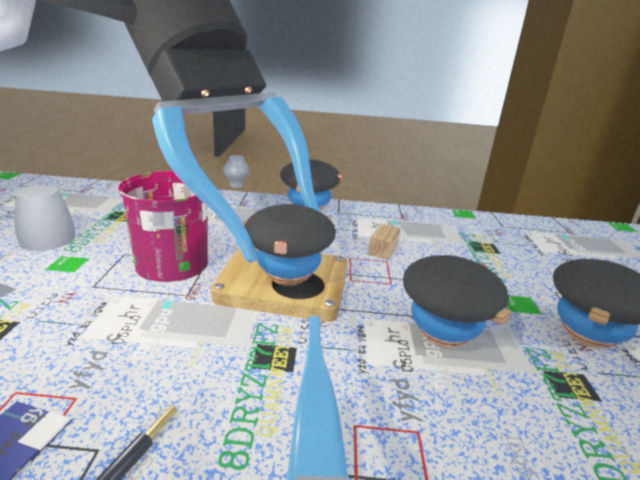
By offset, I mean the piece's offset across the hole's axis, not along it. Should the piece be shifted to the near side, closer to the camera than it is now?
Yes
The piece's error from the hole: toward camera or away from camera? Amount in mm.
Away from camera, 6.4 mm.
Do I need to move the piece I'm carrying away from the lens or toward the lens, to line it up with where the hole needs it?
I need to move it toward the lens.
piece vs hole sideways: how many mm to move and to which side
6.9 mm, right
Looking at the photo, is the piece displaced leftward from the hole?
Yes
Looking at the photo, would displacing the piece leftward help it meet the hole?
No
